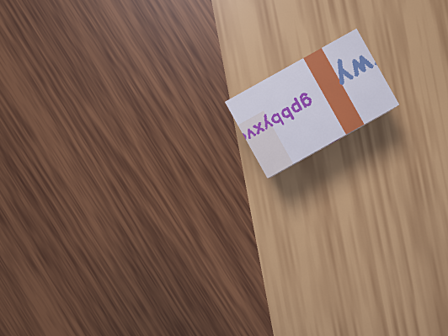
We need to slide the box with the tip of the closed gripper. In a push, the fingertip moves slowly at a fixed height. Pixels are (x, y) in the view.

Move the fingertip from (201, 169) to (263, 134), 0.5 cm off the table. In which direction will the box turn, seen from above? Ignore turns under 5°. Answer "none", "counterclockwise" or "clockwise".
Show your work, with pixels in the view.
In the view, it goes mostly right.
The center of mass is at (311, 106).
The push's line passes through the center of mass.
Pushing right, through the center of mass, slides it with almost no turn.
Answer: none
